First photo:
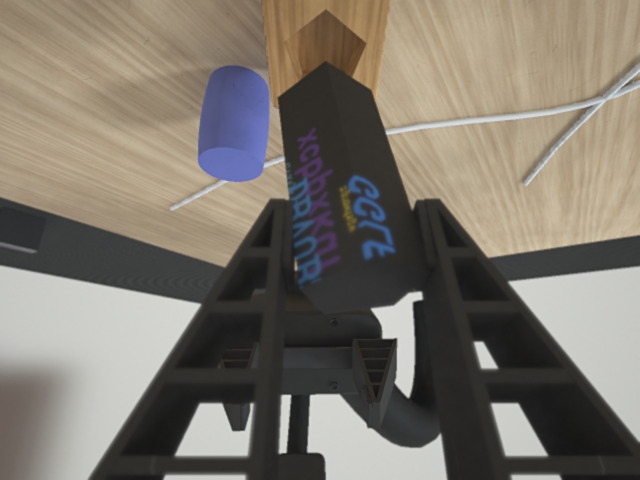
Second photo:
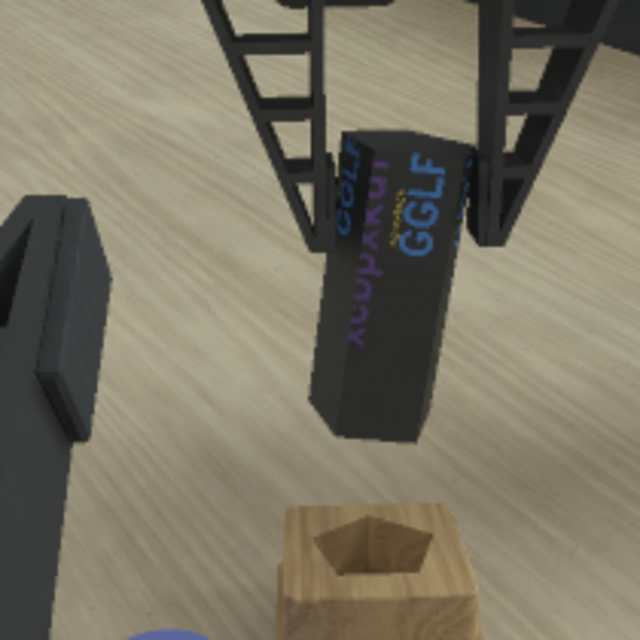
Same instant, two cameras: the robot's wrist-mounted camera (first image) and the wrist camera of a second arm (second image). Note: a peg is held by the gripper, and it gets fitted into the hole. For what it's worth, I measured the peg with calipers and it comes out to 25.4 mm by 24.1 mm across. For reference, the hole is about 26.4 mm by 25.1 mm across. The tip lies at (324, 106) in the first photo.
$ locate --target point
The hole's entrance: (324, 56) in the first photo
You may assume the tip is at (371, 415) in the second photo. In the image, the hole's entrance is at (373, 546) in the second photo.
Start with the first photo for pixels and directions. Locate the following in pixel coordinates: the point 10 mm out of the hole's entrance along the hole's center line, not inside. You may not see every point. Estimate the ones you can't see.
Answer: (325, 71)

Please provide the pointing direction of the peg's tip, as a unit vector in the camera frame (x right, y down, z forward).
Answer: [-0.13, -0.84, 0.53]

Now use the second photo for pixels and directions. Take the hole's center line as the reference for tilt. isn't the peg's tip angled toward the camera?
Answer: no

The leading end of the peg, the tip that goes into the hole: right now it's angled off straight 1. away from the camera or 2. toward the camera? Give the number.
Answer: 1

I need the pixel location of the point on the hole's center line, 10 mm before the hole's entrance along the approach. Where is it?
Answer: (373, 502)

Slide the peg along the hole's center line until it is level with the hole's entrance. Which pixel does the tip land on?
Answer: (372, 546)

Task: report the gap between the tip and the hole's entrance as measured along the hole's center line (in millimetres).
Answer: 29.3 mm

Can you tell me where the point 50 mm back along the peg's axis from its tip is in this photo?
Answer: (407, 172)

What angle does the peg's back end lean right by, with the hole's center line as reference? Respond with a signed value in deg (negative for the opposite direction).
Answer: 8

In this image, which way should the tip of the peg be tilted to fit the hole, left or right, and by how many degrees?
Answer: Right, 8 degrees

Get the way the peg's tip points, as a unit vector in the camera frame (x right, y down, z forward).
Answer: [-0.11, 0.93, 0.35]

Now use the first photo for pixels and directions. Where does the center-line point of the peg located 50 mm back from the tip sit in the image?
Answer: (359, 264)

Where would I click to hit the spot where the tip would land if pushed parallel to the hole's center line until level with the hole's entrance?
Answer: (323, 56)

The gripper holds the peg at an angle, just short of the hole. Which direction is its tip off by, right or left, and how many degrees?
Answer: Left, 7 degrees

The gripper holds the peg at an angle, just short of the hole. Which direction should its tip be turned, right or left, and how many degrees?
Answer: Right, 7 degrees
